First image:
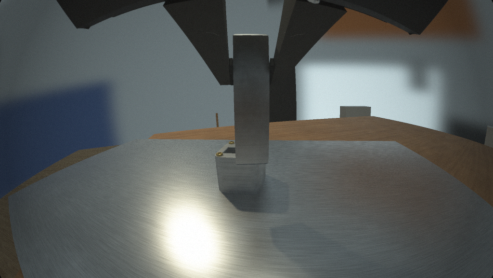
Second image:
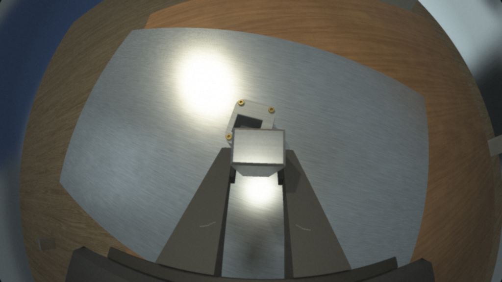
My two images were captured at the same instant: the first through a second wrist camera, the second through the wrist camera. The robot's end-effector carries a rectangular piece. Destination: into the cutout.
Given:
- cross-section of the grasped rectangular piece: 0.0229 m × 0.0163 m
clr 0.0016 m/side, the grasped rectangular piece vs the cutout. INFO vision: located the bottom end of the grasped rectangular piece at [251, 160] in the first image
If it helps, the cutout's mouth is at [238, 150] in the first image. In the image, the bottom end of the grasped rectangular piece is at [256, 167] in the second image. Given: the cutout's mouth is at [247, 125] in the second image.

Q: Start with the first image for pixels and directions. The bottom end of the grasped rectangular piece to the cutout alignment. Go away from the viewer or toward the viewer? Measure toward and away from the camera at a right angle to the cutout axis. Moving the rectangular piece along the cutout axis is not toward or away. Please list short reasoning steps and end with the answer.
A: The first image: tip at [251, 160], cutout at [238, 150]
The second image: tip at [256, 167], cutout at [247, 125]
Let g be the gap along the axis, d the offset away from the first image's camera, and s the offset to the right in the first image
s ≈ 10.5 mm
In the first image it looks -8.7 mm out along the axis: 0.95 g + 0.3 d - 0.01 s = -8.7
In the second image it looks -38.6 mm out along the axis: 0.36 g + 0.91 d - 0.22 s = -38.6
Solving: g = 4.1 mm, d = -41.5 mm
Final answer: Away

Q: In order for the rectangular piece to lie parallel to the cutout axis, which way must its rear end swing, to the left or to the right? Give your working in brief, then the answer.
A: Tip at [251, 160]
50 mm back along its center line: [250, 92]
If it were straight, that would be at [248, 92]
The difference has a component of 2.6 px to the right
At about 1.46 px/mm, that's 2.6 / 1.46 = 1.8 mm
Its rear end leans asin(1.8 / 50) = 2° that way, so its tip points to the left
Final answer: Left

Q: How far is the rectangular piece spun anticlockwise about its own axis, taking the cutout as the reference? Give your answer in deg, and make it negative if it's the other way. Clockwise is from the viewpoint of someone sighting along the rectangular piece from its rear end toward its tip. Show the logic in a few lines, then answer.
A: Across its tip, its midline runs from [237, 161] to [265, 160]
Matched to the cutout, that would run from [238, 159] to [265, 161]
So it's rolled about 14° anticlockwise
Final answer: 14

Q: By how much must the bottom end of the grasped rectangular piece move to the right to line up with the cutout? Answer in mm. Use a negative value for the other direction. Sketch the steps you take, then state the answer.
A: Tip at [251, 160], cutout at [238, 150]
Gap along the axis ≈ 4.3 mm
Pushed straight in, it lands at [251, 166]
Its miss has a component of 12.2 px to the right
Scale that way ≈ 1.15 px/mm
Offset = 12.2 / 1.15 = 10.6 mm
Final answer: -10.6

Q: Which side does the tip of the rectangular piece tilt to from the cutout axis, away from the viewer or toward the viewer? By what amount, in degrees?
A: Away, 1°
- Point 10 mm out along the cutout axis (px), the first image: [237, 140]
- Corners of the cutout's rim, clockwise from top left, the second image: [237, 114], [262, 120], [257, 138], [231, 131]
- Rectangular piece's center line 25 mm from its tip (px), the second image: [256, 164]
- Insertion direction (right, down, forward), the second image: [0.05, 0.27, 0.96]
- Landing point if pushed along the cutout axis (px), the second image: [256, 168]

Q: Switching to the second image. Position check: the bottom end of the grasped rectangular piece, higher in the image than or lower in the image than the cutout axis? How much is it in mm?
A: Lower, 42.2 mm

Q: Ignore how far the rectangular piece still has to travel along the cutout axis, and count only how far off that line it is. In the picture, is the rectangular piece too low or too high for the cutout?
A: It's too low in the picture.
